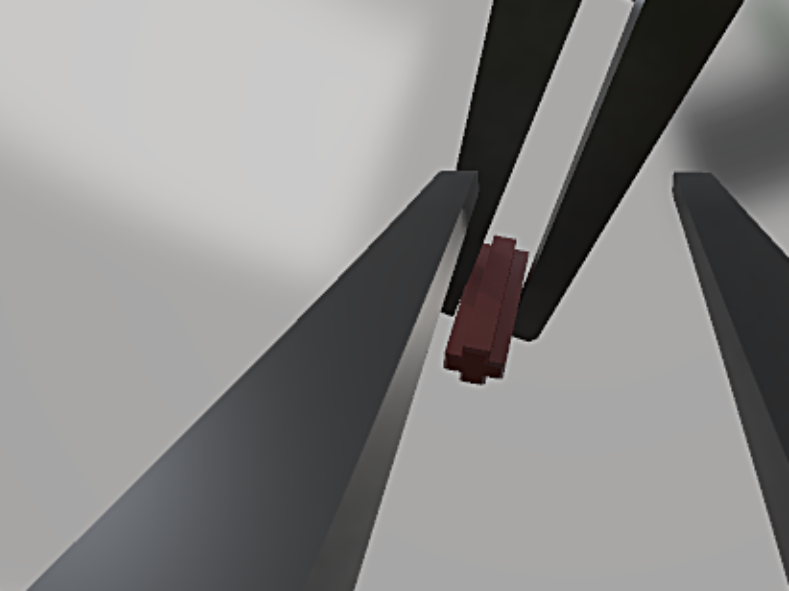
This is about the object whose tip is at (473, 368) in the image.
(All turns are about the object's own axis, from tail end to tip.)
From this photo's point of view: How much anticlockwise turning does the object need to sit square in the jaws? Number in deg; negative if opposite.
-13

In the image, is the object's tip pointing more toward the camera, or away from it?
Toward
